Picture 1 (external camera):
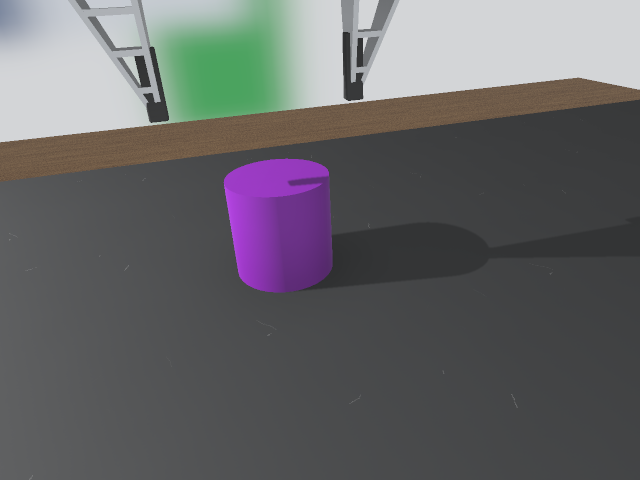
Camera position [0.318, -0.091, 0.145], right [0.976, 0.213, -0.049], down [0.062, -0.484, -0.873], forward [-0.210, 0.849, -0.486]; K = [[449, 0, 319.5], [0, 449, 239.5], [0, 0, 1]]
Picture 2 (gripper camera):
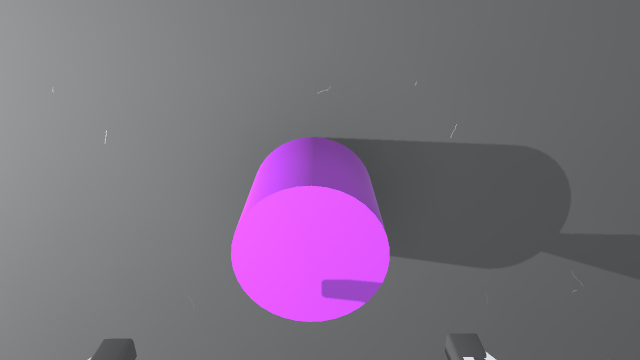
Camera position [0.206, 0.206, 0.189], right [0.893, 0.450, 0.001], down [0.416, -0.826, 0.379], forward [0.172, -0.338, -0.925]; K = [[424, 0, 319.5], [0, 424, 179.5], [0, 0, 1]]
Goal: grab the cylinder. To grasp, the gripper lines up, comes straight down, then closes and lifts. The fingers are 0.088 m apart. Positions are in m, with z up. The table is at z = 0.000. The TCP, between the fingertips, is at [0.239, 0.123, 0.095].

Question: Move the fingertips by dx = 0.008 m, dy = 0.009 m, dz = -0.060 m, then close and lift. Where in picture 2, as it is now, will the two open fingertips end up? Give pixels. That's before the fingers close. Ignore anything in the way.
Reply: [218, 230] and [433, 227]

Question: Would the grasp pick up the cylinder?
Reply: Yes.

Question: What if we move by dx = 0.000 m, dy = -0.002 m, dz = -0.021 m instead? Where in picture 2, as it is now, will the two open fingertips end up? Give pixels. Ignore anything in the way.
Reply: [159, 304] and [424, 300]

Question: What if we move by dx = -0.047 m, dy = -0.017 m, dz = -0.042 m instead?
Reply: [43, 251] and [281, 247]
